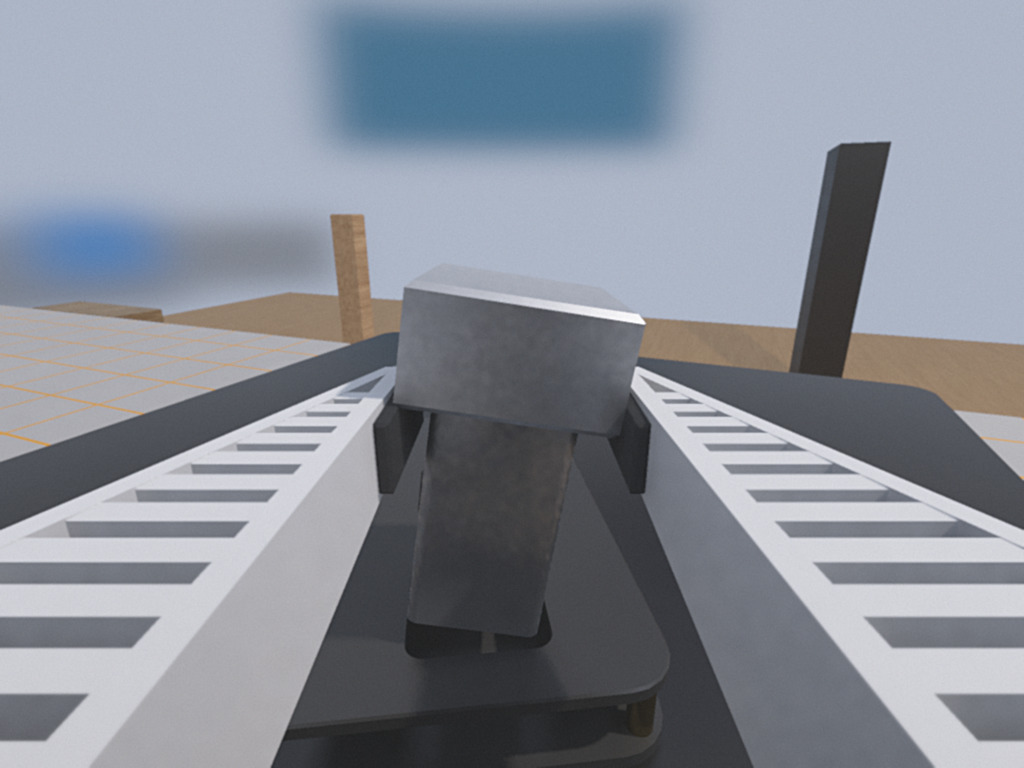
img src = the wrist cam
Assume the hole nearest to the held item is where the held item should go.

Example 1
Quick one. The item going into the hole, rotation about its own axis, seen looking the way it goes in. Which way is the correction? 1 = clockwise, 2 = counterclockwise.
2
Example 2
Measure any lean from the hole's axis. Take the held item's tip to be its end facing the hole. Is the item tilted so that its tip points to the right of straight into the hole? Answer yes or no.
no
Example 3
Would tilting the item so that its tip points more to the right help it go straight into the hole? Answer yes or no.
yes
